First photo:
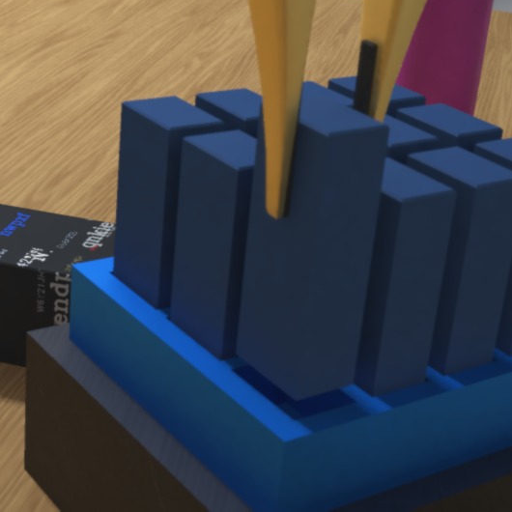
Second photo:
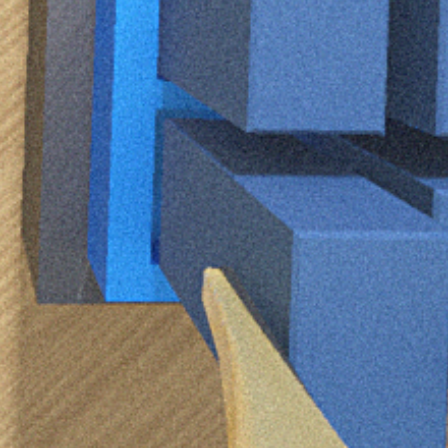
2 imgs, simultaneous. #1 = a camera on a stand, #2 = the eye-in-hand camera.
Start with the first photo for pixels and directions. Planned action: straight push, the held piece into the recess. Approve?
Yes. It's lined up and straight, so guide it straight in.
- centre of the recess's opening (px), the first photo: x=293, y=385
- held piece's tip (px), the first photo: x=293, y=370
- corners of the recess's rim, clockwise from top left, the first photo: x=230, y=369, x=291, y=353, x=357, y=402, x=294, y=420
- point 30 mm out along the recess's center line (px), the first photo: x=305, y=279
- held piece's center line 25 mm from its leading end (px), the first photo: x=304, y=281
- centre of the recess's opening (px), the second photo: x=207, y=187
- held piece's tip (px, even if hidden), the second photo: x=212, y=192
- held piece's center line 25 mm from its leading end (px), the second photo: x=254, y=234
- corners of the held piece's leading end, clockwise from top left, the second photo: x=167, y=121, x=261, y=122, x=256, y=262, x=162, y=262
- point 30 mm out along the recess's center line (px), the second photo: x=257, y=236
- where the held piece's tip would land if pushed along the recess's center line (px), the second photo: x=205, y=186
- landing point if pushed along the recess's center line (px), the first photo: x=291, y=385
